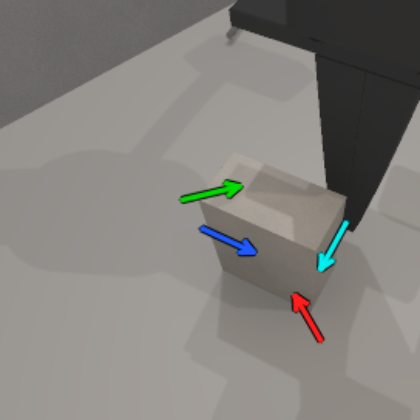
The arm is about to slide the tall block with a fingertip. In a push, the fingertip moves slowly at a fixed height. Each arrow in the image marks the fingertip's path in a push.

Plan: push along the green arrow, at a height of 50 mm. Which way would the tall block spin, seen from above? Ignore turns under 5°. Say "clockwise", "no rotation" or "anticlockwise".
clockwise
